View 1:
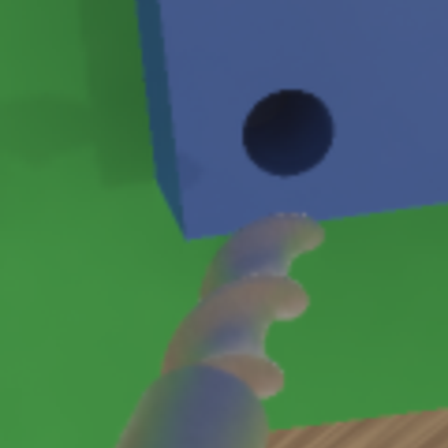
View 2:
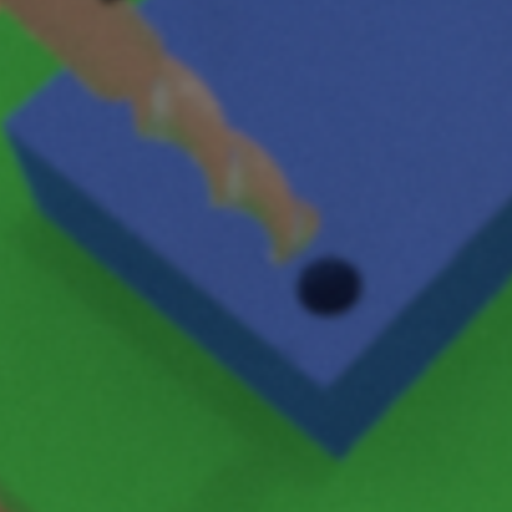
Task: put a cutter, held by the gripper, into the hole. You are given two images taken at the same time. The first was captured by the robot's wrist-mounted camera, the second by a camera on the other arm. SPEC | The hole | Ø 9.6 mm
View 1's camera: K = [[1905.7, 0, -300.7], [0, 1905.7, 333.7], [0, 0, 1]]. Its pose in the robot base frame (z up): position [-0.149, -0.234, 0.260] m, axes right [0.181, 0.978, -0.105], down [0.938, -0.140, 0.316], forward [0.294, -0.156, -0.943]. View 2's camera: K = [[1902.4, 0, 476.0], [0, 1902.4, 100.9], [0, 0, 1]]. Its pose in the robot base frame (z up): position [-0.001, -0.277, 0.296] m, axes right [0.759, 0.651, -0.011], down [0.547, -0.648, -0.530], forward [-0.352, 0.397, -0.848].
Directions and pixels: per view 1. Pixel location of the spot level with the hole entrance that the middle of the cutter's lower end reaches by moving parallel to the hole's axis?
(230, 169)
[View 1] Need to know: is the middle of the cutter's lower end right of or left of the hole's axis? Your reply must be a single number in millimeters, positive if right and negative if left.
-5.7
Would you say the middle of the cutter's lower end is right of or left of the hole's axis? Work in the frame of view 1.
left
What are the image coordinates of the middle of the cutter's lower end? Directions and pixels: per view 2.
(296, 237)
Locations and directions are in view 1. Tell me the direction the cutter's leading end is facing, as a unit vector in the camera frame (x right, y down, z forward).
[0.36, -0.28, 0.89]
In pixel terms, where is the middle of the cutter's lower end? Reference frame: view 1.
(276, 238)
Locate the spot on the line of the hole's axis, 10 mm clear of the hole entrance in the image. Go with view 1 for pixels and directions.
(306, 154)
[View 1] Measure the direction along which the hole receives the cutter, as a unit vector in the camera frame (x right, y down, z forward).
[0.11, -0.32, 0.94]
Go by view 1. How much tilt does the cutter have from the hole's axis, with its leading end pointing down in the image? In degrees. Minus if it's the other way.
1
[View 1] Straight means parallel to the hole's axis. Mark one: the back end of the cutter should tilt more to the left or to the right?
right
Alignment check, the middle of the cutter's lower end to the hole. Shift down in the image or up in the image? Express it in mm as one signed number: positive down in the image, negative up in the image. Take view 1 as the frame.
-4.2
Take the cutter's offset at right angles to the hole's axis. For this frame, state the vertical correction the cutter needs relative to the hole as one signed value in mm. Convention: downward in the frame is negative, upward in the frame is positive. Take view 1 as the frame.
+4.2 mm
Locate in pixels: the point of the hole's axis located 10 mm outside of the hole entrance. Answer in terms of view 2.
(323, 254)
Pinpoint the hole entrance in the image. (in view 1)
(288, 133)
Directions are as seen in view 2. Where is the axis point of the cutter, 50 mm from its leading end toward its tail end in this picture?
(146, 84)
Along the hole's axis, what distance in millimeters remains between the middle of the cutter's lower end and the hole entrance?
27.8 mm
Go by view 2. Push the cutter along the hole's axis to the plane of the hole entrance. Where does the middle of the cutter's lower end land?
(314, 330)
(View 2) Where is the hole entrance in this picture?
(329, 286)
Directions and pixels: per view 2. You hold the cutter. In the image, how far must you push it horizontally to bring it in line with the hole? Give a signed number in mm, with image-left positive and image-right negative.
-3.2 mm
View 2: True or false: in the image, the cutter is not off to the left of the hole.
False
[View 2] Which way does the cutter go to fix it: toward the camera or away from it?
Away from the camera, 6.3 mm.
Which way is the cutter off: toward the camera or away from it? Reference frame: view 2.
Toward the camera, 6.3 mm.
